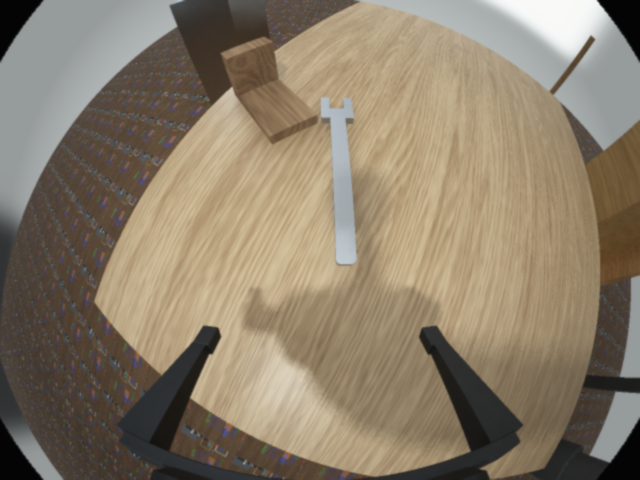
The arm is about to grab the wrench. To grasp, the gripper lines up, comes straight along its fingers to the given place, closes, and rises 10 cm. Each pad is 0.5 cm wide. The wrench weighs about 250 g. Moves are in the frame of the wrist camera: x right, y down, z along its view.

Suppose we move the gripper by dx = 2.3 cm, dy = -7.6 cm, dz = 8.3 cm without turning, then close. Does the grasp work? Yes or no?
Yes

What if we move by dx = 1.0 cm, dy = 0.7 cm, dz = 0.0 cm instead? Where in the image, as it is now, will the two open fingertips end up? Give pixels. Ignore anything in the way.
(238, 345) and (433, 341)

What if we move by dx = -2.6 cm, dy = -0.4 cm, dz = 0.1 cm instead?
(181, 318) and (373, 328)

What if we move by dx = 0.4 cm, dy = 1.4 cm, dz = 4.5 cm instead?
(252, 327) and (398, 326)

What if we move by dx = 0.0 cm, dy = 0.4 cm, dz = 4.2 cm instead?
(244, 315) and (394, 316)
